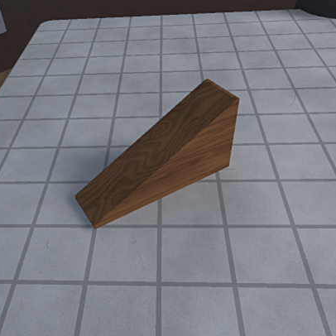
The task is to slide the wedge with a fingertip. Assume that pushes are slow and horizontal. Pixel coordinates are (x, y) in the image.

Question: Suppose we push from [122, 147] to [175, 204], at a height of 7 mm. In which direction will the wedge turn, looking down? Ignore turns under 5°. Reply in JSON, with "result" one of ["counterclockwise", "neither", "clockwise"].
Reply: {"result": "counterclockwise"}
